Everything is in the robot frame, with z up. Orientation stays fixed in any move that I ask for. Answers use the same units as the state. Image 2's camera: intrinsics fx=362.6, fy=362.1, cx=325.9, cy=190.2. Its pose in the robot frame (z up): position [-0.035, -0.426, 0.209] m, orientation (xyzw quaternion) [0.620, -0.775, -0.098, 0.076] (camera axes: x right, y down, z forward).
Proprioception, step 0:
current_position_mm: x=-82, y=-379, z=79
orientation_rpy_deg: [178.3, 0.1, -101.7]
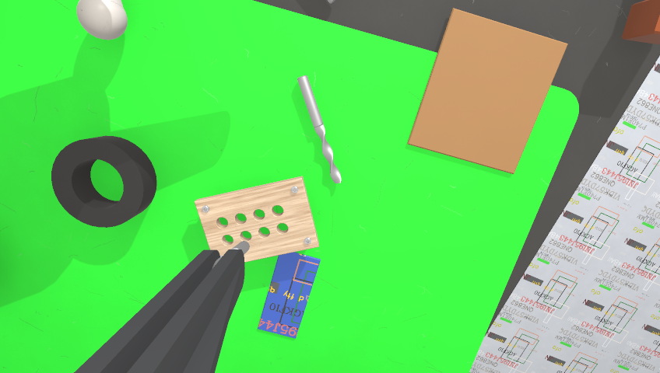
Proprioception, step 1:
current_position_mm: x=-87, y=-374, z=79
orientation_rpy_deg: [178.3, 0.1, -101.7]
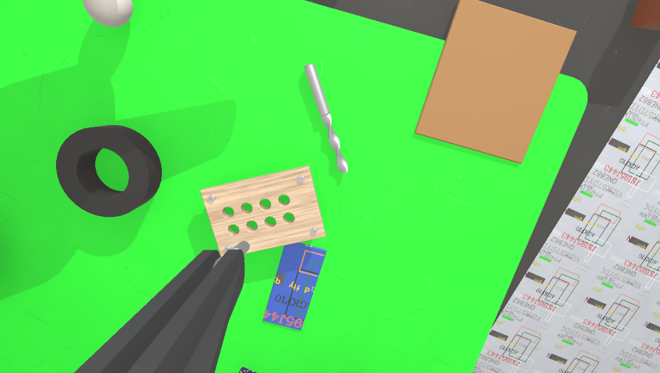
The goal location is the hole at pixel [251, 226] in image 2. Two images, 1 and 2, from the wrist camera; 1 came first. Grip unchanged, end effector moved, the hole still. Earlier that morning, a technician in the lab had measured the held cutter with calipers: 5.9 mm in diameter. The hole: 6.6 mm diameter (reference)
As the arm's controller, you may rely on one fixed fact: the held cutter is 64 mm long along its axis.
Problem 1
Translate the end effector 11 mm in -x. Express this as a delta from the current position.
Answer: x=-11, y=0, z=0
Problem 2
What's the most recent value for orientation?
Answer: [178.3, 0.1, -101.7]
